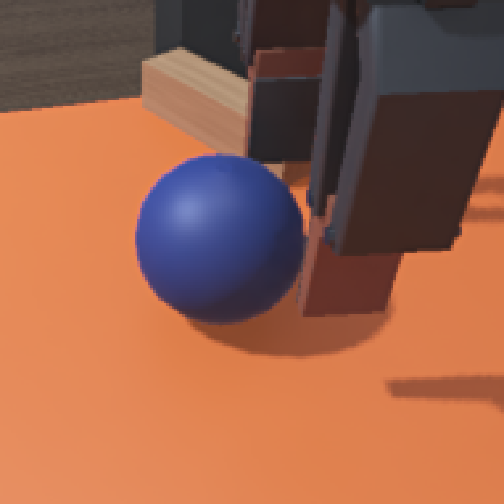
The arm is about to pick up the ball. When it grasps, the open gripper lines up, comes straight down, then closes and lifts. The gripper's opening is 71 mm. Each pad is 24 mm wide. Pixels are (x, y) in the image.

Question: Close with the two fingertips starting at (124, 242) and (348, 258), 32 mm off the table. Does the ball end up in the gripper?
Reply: Yes.
